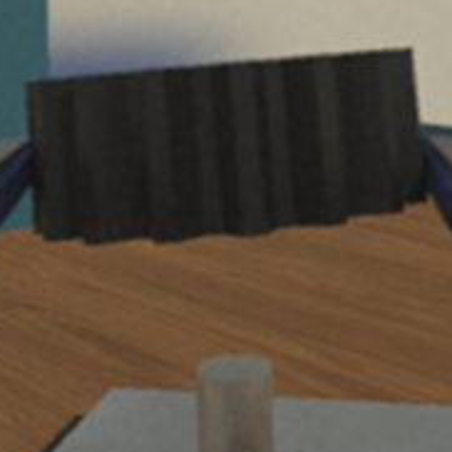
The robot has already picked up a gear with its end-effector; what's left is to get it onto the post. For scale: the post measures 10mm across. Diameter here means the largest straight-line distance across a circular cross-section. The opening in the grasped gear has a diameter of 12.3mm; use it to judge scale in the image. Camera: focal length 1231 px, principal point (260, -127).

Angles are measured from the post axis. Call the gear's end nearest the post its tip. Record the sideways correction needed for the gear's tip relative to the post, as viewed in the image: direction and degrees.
Left, 3°

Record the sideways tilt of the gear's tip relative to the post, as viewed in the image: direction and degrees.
Right, 3°

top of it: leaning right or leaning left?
left

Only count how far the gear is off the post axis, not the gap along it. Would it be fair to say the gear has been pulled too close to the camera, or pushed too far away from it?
pushed

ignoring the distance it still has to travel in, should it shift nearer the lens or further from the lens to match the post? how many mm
nearer the lens, 8.7 mm

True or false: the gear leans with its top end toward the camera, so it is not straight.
False

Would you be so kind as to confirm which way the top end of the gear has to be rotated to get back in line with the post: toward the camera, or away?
Toward

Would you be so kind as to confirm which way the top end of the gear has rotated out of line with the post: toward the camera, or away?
Away
